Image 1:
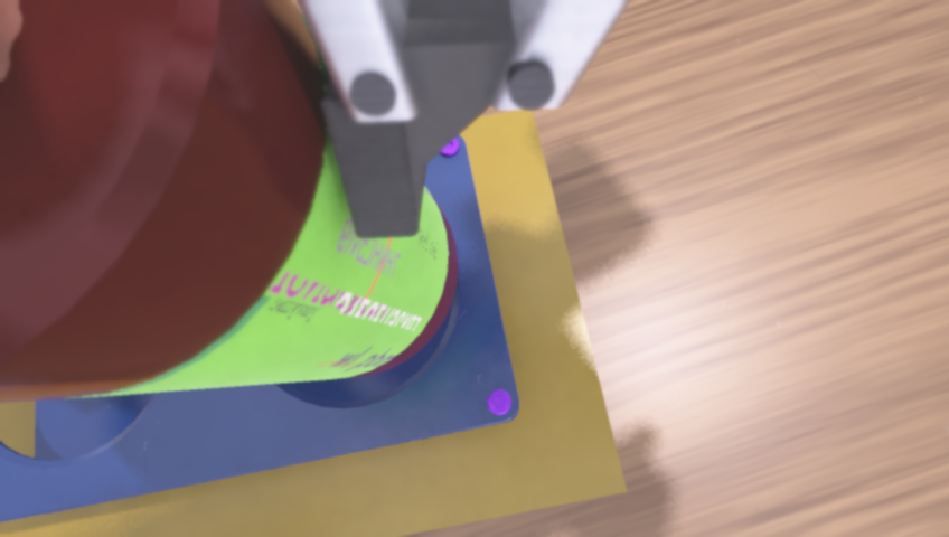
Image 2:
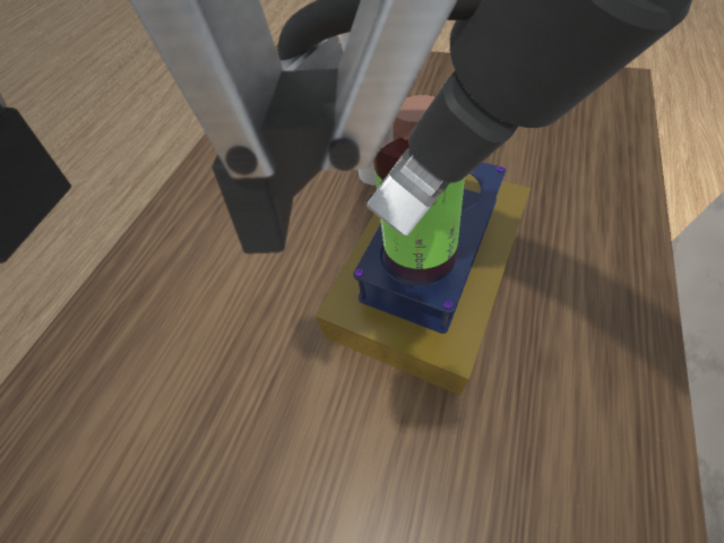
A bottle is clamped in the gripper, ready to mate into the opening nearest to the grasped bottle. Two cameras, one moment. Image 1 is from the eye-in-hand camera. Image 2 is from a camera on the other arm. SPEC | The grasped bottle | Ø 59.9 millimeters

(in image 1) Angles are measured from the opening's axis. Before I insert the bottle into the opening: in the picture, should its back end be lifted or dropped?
Lifted
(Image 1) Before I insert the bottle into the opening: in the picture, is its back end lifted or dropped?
Dropped
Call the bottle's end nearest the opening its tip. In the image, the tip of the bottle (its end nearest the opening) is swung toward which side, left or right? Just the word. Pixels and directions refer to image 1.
right
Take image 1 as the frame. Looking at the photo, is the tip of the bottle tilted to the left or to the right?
To the right.
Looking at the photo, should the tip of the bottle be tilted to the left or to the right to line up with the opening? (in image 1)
To the left.
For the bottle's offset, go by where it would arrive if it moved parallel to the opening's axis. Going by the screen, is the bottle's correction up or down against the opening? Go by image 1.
The correction is down on the screen.
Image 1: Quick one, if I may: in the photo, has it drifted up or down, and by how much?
Up, 4.9 mm
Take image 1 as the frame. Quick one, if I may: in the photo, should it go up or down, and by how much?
Down, 4.9 mm
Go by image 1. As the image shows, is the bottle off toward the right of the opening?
Yes
